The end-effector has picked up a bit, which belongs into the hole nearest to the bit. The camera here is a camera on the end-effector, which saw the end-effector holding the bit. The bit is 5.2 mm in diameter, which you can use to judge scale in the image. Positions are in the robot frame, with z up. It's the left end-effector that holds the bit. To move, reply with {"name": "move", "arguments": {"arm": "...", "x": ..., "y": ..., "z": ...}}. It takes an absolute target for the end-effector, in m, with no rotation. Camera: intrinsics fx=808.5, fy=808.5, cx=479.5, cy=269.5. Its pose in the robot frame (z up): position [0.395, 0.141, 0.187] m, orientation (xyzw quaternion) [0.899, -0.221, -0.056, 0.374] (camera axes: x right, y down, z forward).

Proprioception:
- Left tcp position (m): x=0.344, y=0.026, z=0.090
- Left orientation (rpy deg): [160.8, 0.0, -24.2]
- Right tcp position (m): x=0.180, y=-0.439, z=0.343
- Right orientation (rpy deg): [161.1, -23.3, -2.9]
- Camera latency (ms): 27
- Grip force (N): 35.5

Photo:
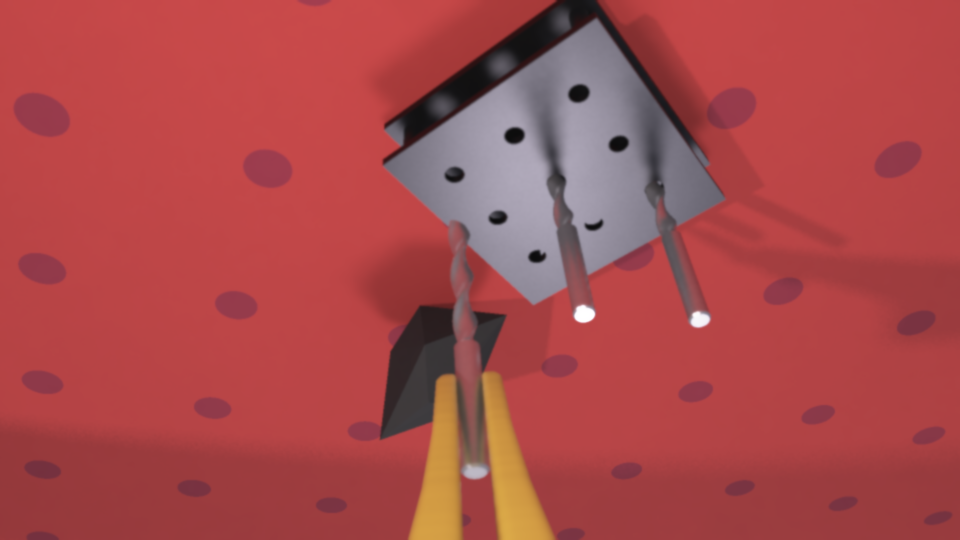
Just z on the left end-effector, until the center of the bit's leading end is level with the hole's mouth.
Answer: {"name": "move", "arguments": {"arm": "left", "x": 0.344, "y": 0.026, "z": 0.063}}
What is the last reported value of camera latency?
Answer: 27 ms
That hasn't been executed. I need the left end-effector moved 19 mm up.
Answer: {"name": "move", "arguments": {"arm": "left", "x": 0.344, "y": 0.026, "z": 0.109}}
